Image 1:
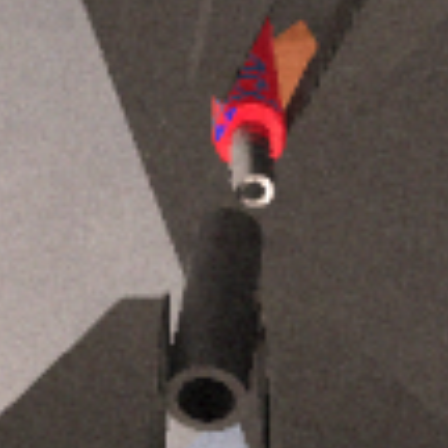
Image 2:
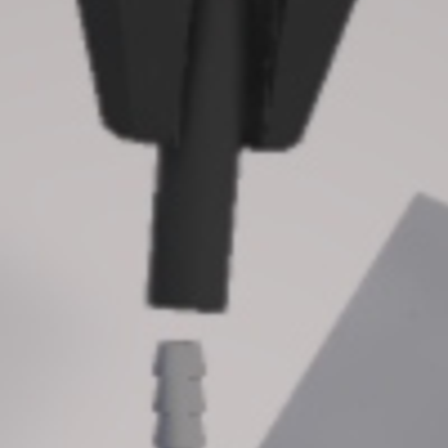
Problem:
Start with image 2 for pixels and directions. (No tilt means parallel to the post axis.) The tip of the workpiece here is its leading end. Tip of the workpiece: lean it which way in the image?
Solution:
Right
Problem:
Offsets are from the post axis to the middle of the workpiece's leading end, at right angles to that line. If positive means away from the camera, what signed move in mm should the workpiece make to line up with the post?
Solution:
-7.2 mm
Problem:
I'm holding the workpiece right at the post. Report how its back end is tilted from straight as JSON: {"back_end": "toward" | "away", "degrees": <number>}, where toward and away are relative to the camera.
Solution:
{"back_end": "away", "degrees": 3}
